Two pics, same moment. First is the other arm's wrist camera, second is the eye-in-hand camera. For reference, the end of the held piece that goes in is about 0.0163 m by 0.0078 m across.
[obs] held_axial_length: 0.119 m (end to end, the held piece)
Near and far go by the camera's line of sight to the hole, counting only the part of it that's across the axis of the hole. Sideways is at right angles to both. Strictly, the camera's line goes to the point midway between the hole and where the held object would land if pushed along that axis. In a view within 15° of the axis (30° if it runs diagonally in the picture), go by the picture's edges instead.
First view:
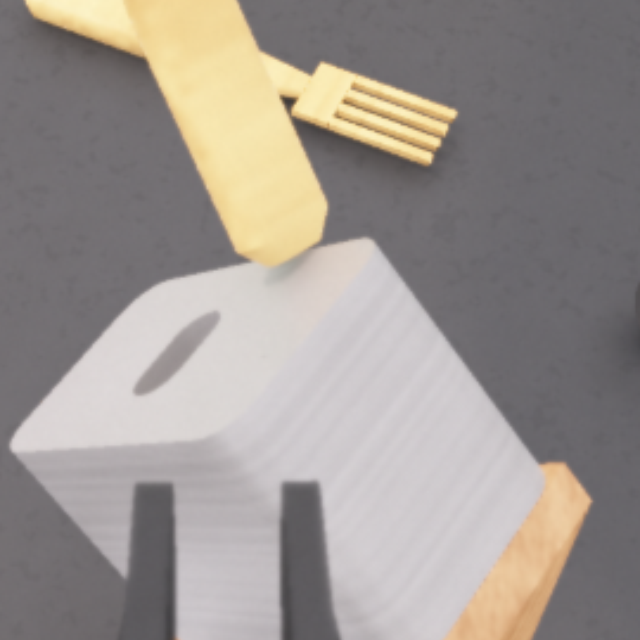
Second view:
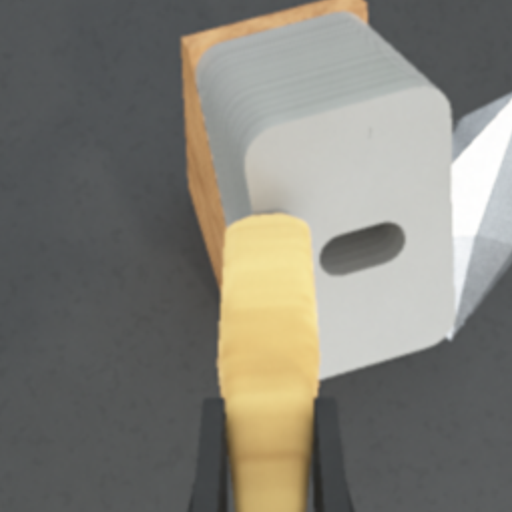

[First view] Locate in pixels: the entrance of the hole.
[177, 352]
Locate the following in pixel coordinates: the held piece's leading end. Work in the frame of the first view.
[293, 252]
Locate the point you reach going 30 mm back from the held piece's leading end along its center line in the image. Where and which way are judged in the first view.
[208, 65]
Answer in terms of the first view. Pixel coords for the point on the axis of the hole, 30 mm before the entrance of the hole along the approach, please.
[52, 199]
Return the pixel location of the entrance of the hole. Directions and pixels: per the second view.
[362, 249]
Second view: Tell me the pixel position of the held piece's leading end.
[267, 225]
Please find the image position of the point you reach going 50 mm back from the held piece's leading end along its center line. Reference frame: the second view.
[269, 401]
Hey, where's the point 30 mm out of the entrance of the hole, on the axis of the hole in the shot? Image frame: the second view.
[419, 334]
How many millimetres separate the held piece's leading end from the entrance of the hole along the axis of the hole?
1.4 mm
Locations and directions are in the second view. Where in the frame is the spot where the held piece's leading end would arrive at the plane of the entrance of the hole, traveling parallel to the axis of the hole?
[265, 221]
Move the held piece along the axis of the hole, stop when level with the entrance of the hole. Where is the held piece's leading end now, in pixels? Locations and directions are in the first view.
[299, 259]
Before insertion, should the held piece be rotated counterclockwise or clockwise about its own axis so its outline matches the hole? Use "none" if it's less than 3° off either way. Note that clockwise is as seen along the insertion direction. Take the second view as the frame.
Counterclockwise
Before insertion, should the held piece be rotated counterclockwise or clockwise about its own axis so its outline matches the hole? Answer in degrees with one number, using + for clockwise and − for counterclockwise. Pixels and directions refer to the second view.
-4
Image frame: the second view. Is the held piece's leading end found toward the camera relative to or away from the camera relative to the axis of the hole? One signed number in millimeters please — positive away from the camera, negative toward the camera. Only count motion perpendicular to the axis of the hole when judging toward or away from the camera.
-18.4
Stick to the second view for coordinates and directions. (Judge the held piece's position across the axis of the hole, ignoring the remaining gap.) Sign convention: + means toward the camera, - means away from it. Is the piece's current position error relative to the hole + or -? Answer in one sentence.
The error is +.
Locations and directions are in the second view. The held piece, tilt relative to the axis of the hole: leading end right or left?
Right
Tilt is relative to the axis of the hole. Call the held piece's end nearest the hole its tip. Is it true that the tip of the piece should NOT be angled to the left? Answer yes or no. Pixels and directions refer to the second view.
no
